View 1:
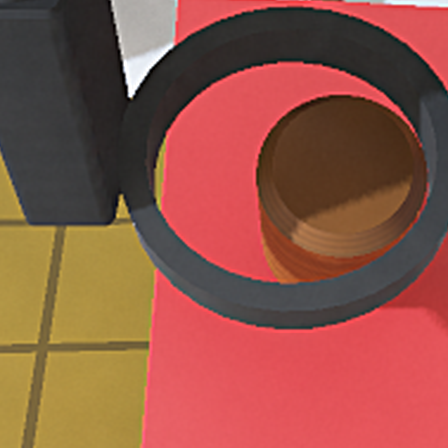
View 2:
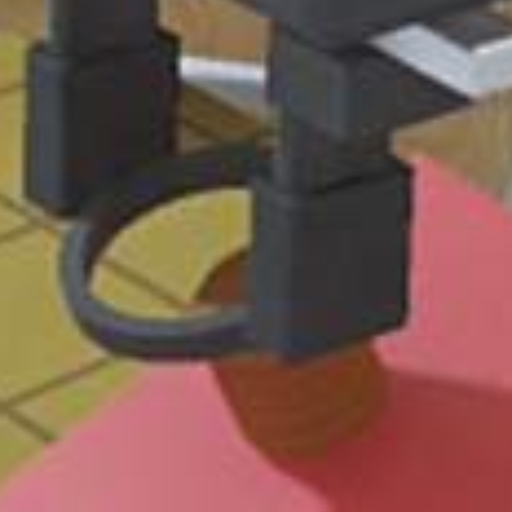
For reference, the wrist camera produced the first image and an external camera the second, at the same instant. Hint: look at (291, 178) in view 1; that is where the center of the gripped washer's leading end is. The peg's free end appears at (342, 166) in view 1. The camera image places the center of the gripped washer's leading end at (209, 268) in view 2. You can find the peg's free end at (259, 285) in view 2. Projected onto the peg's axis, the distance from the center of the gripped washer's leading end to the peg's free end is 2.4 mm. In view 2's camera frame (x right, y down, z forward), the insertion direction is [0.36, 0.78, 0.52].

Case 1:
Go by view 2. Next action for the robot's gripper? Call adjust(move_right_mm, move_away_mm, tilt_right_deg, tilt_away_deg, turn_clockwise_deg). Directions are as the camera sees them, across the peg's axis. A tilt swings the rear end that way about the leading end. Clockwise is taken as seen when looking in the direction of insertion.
adjust(4.9, -4.4, -6, -3, 0)
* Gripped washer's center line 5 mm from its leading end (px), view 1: (291, 150)
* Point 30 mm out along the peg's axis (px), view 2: (182, 116)
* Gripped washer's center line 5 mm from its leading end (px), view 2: (199, 237)
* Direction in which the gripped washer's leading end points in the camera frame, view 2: [0.27, 0.84, 0.47]
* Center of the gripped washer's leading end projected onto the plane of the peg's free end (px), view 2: (215, 281)
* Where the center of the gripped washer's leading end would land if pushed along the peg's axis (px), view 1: (291, 188)
